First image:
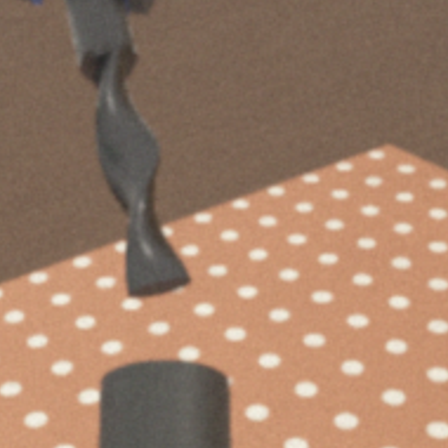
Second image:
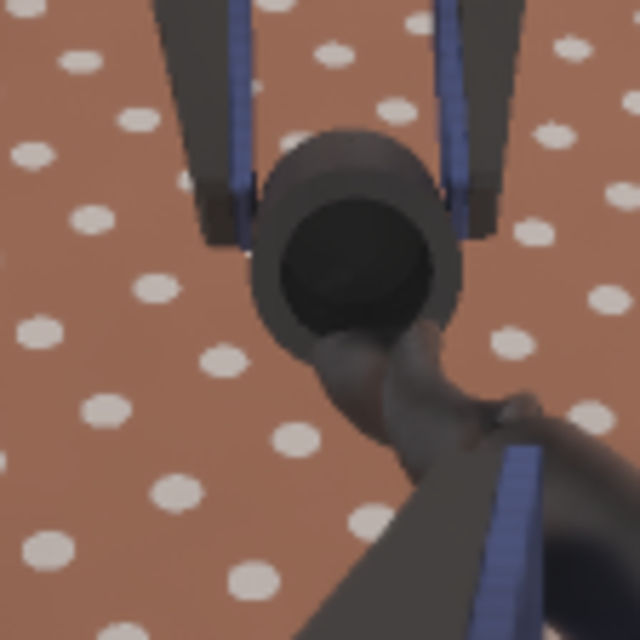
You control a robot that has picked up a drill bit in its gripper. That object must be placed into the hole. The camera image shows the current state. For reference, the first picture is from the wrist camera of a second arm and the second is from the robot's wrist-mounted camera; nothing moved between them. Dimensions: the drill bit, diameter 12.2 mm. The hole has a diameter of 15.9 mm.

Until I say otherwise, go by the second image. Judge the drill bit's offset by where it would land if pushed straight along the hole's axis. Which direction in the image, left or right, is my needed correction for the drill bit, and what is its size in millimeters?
Left, 0.9 mm

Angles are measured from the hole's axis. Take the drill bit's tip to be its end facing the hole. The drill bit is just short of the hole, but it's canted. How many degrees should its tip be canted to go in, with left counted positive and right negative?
-12°

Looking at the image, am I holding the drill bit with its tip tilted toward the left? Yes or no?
Yes

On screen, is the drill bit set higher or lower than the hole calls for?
lower

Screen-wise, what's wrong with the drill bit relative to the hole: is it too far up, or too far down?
It's too far down on the screen.

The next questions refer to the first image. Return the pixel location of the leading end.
[160, 288]

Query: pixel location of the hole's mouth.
[165, 385]

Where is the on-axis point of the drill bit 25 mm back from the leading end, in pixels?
[134, 175]

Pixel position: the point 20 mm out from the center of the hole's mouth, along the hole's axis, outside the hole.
[165, 281]

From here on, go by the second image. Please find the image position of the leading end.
[372, 355]

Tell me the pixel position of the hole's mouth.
[357, 272]

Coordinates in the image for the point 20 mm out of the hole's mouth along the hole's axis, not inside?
[361, 310]

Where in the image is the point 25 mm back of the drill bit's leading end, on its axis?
[440, 413]

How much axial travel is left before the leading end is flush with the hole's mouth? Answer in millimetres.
20.9 mm

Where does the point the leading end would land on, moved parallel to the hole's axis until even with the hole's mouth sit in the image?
[366, 312]

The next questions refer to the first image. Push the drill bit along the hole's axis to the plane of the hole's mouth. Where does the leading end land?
[160, 394]
